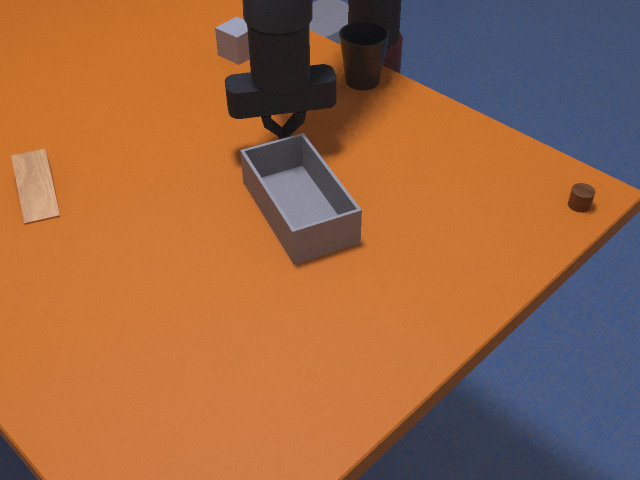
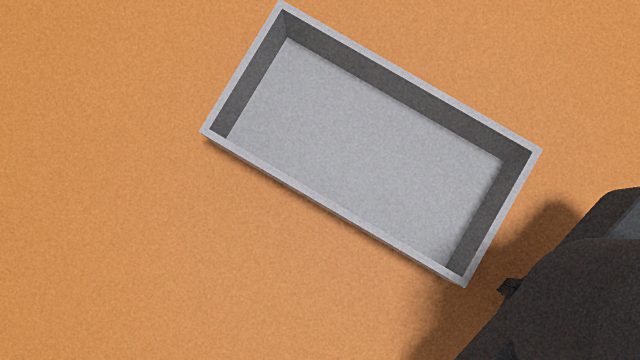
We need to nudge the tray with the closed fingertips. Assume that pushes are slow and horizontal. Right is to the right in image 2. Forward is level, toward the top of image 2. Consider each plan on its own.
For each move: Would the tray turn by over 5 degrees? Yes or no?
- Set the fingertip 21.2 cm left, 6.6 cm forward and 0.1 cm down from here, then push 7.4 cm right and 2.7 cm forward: Yes
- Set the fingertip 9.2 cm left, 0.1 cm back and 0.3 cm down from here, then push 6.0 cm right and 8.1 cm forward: Yes
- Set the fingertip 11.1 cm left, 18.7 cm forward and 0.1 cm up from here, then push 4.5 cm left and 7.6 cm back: Yes
